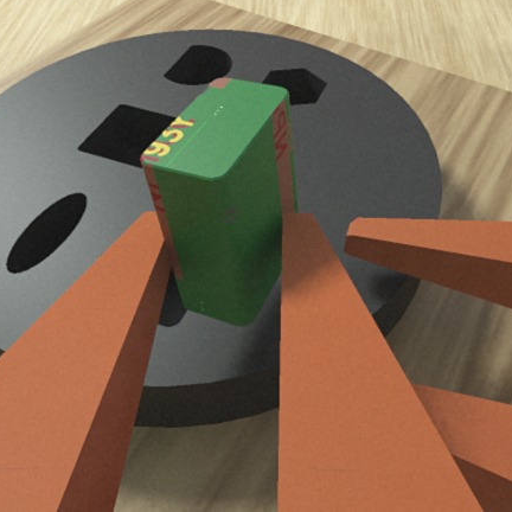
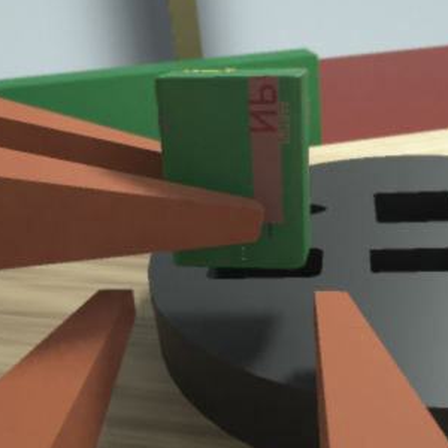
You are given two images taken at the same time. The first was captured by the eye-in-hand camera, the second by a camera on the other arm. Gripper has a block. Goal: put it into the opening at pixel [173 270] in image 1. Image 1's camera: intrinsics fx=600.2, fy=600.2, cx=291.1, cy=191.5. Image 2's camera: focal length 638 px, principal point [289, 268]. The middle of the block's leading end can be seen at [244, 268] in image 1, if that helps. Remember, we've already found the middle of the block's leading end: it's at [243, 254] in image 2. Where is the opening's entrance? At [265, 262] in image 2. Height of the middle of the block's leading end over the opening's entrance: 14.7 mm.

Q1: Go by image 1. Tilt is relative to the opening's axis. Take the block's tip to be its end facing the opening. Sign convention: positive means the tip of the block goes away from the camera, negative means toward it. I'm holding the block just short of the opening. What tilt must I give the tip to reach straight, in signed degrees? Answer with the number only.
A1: 4
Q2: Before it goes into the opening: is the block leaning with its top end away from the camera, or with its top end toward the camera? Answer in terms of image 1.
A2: away
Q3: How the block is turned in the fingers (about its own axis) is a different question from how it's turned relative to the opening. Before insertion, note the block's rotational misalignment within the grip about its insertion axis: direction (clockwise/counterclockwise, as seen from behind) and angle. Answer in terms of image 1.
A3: Clockwise, 23°
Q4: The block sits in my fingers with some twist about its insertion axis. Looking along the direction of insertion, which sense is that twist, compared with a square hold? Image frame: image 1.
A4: Clockwise
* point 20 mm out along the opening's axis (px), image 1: [163, 224]
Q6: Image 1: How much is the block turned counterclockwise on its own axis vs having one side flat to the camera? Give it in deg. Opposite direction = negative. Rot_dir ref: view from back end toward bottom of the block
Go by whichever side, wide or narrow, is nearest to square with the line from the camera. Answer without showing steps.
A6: -34
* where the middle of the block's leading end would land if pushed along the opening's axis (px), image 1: [246, 301]
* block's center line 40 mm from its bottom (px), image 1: [222, 145]
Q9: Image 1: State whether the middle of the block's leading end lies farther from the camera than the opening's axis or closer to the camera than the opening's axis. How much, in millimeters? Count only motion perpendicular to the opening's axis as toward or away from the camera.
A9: closer, 14.6 mm
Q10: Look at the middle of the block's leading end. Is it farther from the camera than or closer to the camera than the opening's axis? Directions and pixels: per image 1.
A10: closer
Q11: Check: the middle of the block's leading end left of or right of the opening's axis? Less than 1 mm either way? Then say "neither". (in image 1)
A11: right
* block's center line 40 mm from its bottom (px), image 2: [234, 99]
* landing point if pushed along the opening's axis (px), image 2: [248, 302]
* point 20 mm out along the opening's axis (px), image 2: [260, 202]
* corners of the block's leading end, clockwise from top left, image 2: [190, 241], [311, 243], [303, 270], [169, 266]
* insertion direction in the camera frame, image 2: [0.06, 0.89, 0.46]
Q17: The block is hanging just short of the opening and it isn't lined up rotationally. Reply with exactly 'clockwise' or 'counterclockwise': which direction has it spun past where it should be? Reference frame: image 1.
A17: clockwise
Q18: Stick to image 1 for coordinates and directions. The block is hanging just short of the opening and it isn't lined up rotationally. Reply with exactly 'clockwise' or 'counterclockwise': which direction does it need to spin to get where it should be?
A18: counterclockwise
